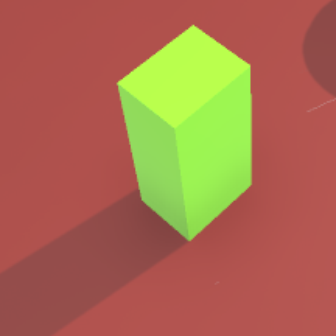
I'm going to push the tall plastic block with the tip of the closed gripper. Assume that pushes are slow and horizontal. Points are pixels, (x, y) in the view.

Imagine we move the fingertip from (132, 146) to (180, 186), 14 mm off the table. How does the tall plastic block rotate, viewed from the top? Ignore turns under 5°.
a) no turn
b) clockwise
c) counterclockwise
c
